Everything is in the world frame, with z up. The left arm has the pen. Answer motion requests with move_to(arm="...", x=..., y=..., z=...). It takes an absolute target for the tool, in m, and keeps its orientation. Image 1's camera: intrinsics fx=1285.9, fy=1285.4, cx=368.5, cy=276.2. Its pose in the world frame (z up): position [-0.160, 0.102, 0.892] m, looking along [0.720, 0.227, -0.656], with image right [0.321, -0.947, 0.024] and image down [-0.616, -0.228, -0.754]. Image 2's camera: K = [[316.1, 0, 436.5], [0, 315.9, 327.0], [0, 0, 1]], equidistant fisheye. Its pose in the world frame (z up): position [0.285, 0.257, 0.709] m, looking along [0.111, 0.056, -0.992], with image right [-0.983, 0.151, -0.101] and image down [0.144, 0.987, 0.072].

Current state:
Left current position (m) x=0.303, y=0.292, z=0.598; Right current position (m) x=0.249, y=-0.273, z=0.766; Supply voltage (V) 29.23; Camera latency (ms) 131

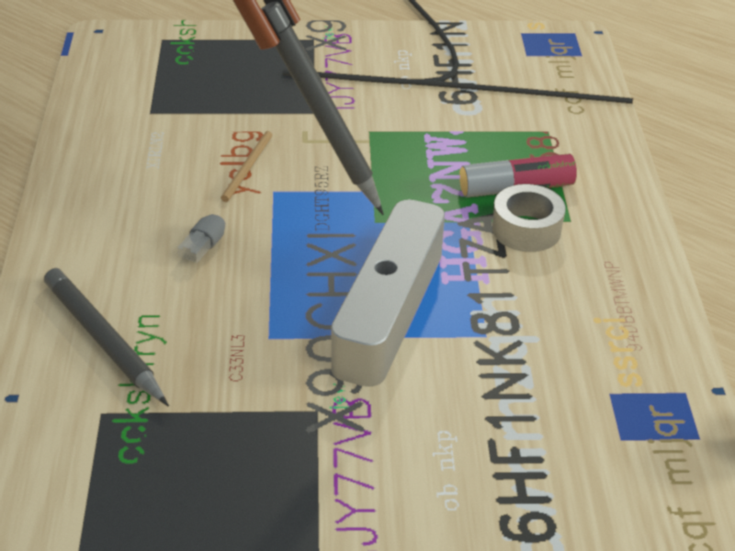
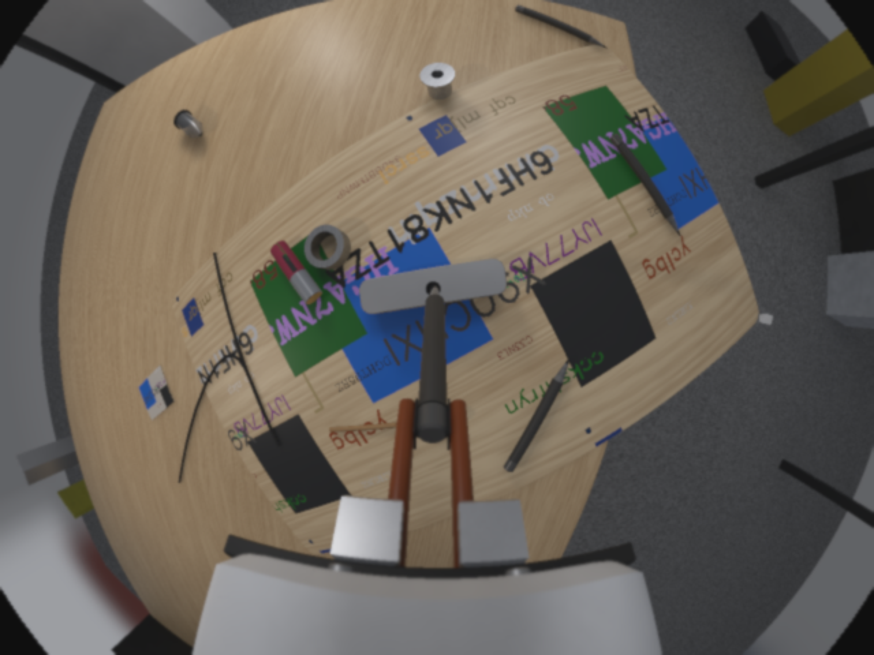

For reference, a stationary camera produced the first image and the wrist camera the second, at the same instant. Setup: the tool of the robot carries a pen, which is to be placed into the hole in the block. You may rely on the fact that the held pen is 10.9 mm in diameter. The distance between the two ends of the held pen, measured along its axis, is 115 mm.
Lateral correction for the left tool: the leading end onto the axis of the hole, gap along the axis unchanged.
move_to(arm="left", x=0.309, y=0.291, z=0.598)

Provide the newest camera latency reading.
131 ms
